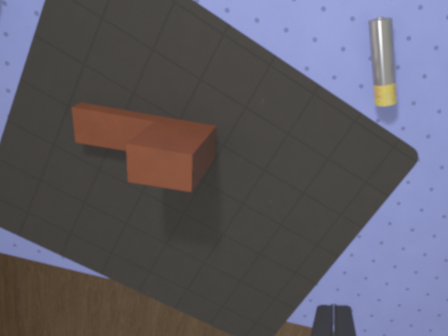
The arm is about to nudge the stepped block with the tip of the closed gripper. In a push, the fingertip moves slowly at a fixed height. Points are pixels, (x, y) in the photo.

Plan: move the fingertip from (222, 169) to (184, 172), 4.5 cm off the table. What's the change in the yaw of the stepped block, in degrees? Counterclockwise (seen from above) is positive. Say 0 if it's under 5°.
-8
